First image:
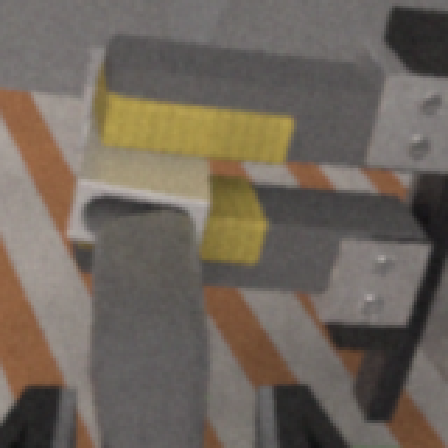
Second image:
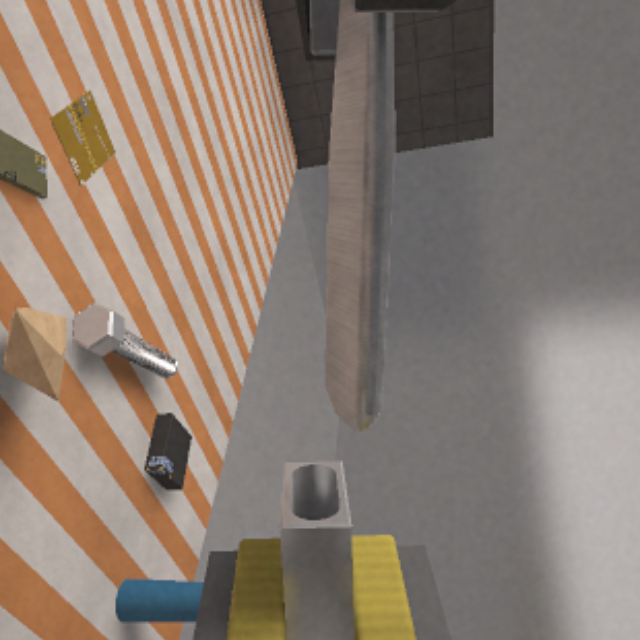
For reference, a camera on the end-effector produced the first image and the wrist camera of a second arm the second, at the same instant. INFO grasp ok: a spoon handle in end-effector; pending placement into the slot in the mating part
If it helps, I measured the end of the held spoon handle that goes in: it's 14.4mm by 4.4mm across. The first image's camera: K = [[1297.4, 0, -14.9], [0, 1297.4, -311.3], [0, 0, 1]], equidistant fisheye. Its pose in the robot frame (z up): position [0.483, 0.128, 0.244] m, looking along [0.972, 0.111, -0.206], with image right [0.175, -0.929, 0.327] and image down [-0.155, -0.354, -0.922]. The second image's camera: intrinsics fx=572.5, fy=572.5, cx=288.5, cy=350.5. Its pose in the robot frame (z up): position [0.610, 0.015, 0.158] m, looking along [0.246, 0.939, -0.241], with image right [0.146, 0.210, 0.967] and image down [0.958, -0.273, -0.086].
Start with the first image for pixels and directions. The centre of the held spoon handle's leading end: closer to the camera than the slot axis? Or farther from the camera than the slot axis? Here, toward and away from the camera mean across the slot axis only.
Closer
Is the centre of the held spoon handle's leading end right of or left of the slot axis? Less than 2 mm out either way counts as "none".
none
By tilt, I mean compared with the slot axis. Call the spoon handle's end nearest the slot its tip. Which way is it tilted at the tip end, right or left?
left
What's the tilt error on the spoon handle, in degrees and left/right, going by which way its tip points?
2° left
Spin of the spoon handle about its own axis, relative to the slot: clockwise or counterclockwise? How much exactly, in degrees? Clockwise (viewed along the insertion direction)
Counterclockwise, 21 degrees
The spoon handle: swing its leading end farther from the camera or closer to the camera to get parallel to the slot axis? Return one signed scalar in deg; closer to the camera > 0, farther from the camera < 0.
+2
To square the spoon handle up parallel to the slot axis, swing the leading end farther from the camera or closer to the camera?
Closer
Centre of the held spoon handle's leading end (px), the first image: (144, 222)
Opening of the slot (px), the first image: (137, 222)
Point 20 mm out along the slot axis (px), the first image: (134, 285)
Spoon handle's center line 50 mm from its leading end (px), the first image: (151, 407)
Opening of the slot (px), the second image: (314, 489)
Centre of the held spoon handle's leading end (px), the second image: (351, 420)
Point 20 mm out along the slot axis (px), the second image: (309, 373)
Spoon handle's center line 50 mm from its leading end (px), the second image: (362, 68)
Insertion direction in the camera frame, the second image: [0.05, 0.96, 0.28]
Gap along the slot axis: 12 mm
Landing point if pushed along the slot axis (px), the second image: (352, 488)
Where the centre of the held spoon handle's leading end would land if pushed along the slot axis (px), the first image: (146, 186)
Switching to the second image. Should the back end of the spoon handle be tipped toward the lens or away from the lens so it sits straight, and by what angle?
Away from the lens, 2°
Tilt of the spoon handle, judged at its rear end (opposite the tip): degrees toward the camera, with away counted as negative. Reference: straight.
2°
